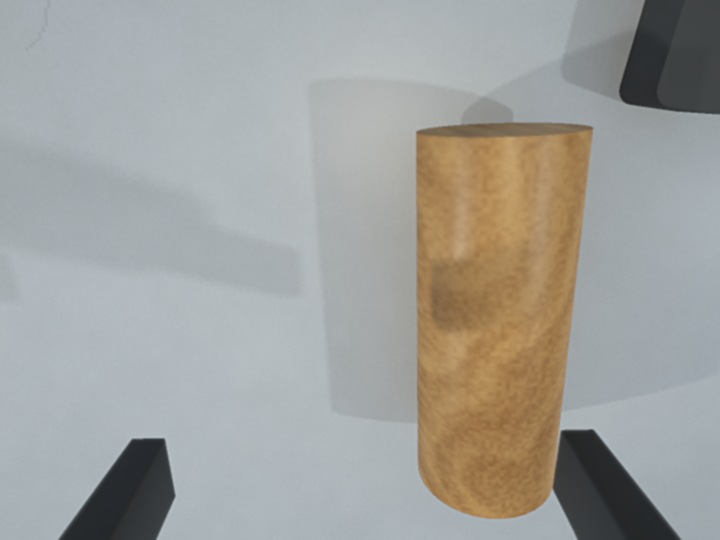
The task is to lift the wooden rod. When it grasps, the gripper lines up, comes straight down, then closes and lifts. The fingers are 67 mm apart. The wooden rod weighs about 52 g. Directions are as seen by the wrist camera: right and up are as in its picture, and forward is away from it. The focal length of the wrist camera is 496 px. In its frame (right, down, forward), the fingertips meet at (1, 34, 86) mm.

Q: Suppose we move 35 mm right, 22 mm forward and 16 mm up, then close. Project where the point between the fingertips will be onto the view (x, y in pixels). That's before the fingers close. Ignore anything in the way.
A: (522, 350)

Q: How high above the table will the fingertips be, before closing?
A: 31 mm

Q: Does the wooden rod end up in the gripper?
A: No.

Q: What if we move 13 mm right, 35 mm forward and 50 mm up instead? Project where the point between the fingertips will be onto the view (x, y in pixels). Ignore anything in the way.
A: (414, 205)

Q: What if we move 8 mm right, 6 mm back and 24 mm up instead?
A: (413, 332)

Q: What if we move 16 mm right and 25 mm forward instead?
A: (432, 421)

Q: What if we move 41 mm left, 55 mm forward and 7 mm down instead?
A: (219, 414)

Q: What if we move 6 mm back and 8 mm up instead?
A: (363, 427)

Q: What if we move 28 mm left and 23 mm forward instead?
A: (236, 424)
